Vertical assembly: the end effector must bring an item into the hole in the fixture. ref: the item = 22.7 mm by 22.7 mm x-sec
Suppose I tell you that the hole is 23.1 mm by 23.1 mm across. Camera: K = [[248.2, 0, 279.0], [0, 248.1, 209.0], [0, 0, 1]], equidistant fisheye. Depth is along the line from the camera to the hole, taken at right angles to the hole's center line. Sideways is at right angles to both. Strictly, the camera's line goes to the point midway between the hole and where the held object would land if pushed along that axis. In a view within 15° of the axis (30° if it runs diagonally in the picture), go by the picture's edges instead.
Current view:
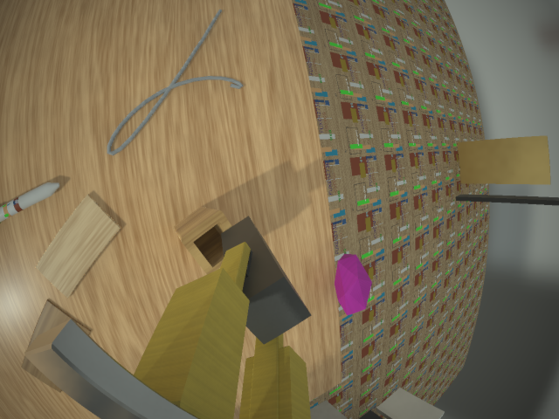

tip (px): (243, 237)
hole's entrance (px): (216, 245)
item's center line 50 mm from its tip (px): (255, 268)
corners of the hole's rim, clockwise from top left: (193, 242), (219, 221), (237, 247), (212, 267)
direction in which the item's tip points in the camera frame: [-0.25, -0.21, 0.94]
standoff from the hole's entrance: 5.2 mm
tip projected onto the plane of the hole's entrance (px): (241, 236)
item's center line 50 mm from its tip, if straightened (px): (277, 252)
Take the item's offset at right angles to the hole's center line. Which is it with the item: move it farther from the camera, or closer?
Move it closer to the camera, 13.3 mm.
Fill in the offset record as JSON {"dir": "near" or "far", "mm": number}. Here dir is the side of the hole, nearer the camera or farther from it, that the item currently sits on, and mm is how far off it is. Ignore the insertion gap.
{"dir": "far", "mm": 13.3}
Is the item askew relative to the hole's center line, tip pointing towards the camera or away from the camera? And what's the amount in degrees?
away, 7°
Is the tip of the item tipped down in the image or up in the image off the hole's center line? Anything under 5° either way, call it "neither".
up
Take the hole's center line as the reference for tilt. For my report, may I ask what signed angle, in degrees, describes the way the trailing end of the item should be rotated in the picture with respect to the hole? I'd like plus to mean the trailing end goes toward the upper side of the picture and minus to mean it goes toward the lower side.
+15°
